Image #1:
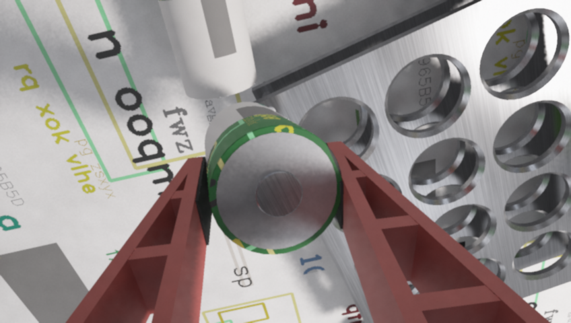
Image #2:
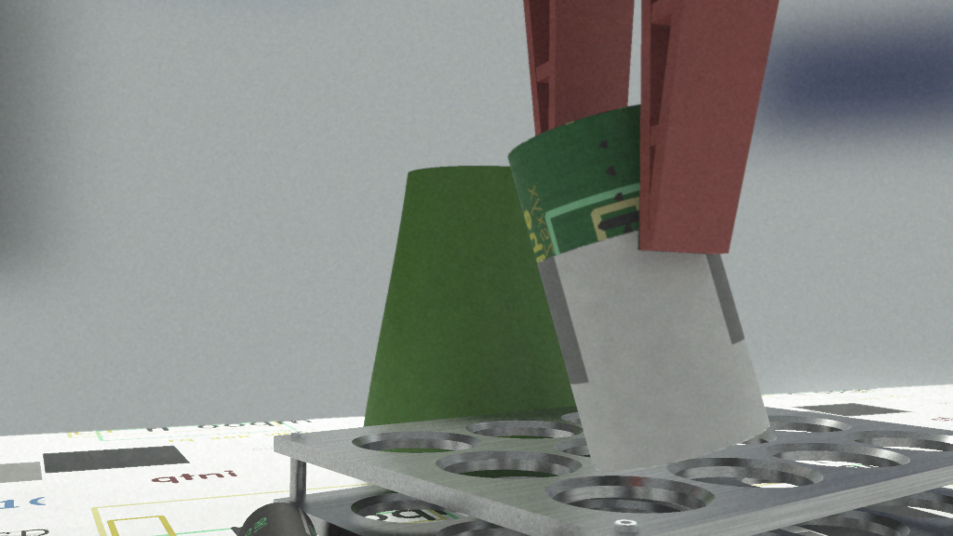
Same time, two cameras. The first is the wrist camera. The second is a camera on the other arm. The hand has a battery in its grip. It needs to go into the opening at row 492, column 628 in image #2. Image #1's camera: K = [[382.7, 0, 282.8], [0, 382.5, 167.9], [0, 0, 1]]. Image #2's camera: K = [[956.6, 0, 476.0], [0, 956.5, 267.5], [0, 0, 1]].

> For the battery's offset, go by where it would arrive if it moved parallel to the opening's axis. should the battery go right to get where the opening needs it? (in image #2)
no
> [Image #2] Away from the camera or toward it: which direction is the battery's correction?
Away from the camera.
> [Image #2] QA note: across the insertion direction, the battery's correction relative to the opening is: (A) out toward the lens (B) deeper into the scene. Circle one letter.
B
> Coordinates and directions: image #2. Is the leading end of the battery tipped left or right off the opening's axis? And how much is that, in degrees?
right, 16°
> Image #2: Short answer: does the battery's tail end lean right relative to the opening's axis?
no
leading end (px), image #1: (247, 144)
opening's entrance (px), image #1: (337, 137)
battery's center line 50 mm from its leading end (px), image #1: (270, 180)
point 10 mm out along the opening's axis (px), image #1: (342, 147)
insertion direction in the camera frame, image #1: [-0.09, -0.49, 0.86]
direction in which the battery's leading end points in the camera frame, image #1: [-0.21, -0.25, 0.94]
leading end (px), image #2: (680, 446)
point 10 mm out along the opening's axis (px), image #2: (628, 448)
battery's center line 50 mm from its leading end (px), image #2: (606, 187)
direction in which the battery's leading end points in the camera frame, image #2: [0.26, 0.96, -0.07]
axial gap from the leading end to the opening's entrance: 17.5 mm
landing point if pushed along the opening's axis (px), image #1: (246, 126)
